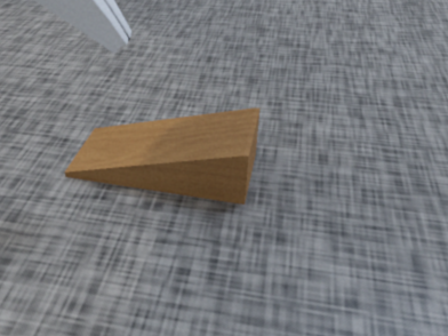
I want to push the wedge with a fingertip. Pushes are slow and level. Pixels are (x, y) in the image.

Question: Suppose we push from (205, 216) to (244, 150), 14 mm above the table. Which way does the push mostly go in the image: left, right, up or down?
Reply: up

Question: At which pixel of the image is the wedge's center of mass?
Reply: (185, 153)

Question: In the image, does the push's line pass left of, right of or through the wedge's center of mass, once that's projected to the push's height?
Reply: Right of it

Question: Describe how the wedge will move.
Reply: It slides, and turns counterclockwise by about 30° (seen from above).
